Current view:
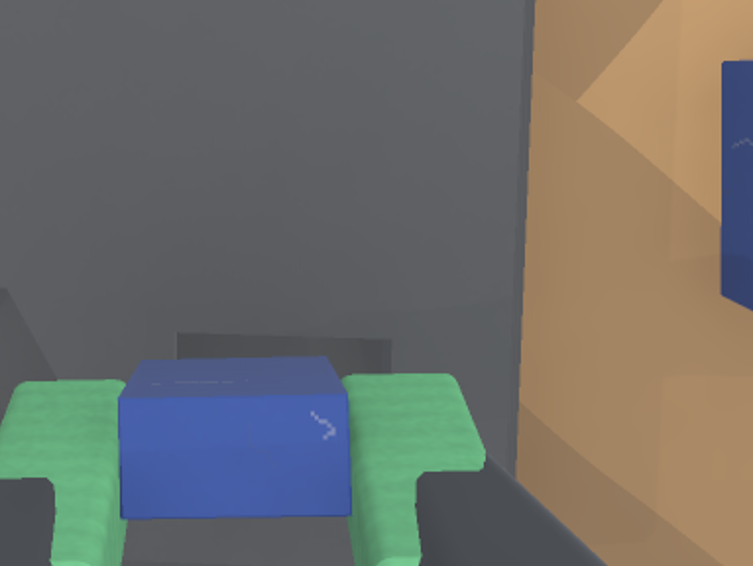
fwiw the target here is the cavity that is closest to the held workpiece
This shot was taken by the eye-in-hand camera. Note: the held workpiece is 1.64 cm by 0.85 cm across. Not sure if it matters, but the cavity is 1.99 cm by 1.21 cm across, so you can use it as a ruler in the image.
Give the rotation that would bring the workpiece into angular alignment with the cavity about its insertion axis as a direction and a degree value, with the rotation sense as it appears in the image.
clockwise 3.1 deg
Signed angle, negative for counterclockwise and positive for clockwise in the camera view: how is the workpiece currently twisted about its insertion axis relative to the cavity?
-3.1°
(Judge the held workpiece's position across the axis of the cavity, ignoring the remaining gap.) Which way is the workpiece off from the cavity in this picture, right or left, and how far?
Left, 4.1 mm
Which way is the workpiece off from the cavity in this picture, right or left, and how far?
Left, 4.1 mm
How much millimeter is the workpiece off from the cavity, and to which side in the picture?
4.1 mm to the left
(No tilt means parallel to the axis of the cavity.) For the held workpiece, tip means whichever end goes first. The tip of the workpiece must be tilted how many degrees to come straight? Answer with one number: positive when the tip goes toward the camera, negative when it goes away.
+6.9°
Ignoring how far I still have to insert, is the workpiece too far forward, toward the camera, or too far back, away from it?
It's too far forward.
